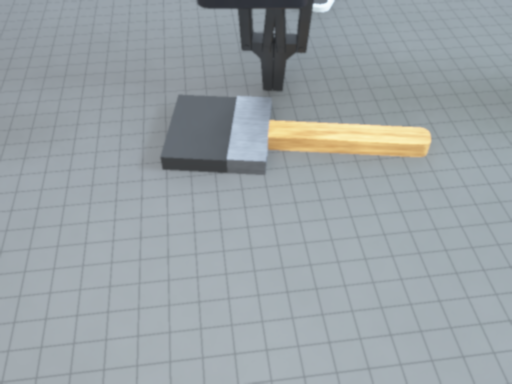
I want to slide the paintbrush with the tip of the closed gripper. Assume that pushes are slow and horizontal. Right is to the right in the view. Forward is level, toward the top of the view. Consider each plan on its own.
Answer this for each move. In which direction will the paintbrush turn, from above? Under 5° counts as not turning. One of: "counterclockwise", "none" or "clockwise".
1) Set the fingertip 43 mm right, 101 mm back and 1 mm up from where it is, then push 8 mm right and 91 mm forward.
counterclockwise
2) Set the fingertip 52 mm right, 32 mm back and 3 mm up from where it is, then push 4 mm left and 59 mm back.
clockwise
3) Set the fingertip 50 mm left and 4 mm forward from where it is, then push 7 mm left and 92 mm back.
counterclockwise
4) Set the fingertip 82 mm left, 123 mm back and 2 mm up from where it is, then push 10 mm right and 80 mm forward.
clockwise
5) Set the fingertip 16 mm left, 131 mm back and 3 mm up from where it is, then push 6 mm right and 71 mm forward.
none
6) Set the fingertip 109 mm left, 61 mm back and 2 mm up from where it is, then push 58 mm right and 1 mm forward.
none
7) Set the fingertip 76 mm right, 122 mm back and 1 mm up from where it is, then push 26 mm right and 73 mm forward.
counterclockwise
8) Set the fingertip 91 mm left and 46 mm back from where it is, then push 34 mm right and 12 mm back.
none
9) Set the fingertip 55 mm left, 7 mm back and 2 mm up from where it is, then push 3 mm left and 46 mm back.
counterclockwise
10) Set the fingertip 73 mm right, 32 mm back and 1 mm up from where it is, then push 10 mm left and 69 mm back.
clockwise
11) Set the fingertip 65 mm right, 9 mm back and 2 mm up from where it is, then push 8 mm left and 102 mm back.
clockwise
